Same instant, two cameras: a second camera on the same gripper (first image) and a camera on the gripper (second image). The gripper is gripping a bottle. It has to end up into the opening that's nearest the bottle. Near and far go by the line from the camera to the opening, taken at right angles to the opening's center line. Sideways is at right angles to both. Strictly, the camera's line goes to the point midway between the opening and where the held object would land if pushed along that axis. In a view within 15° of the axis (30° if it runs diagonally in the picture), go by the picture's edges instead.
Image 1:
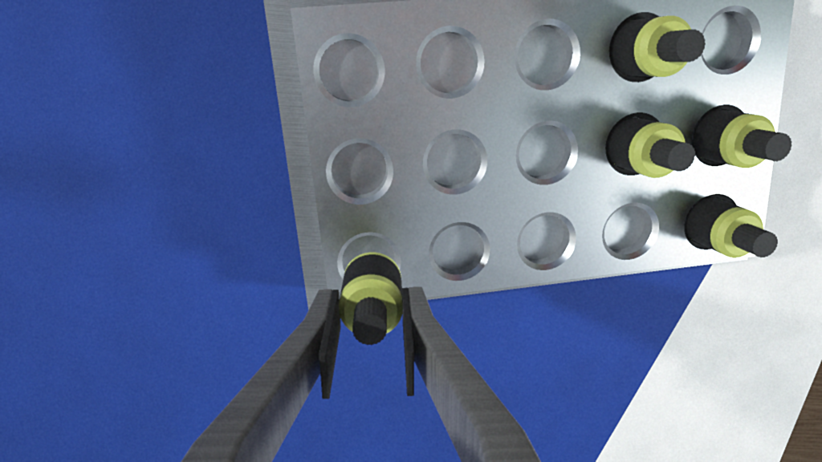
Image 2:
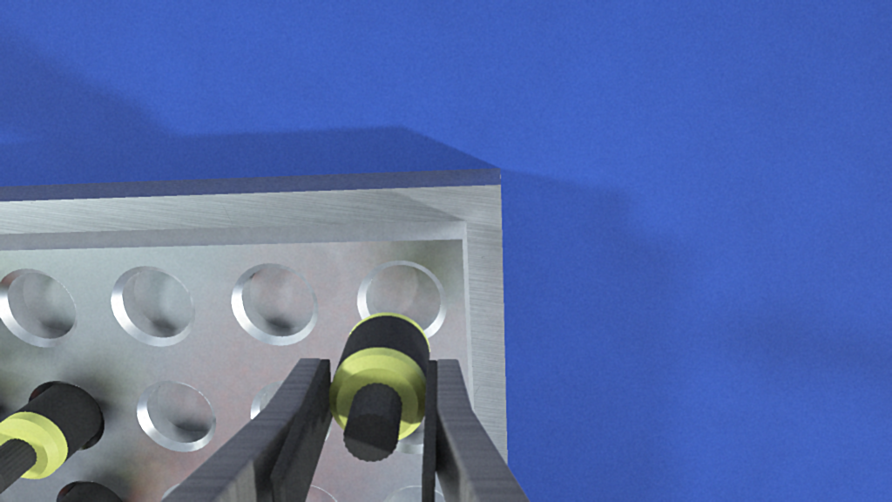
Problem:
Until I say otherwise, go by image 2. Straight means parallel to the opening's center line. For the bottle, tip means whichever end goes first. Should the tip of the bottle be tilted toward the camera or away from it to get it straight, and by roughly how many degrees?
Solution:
Toward the camera, 3.3°
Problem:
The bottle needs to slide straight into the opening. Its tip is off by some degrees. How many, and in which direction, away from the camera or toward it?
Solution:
3.3 degrees, away from the camera.
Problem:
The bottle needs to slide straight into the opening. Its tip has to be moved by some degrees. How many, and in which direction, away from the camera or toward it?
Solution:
3.3 degrees, toward the camera.
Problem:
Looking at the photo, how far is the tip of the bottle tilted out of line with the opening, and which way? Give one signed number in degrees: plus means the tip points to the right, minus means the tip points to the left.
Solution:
-4.5°
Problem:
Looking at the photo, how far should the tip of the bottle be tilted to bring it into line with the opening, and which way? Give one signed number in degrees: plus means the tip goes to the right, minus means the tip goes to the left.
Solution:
4.5°
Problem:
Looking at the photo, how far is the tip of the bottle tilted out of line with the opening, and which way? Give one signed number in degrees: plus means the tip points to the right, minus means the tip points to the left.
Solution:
-4.5°
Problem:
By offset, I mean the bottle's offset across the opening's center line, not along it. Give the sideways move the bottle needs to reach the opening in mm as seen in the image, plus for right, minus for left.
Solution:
-1.2 mm
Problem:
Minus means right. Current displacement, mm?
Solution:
-1.2 mm
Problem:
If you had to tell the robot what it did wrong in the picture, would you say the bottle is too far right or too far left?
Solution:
I'd say it's too far right.
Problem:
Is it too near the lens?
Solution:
No
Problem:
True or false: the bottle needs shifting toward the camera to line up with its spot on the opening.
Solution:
True
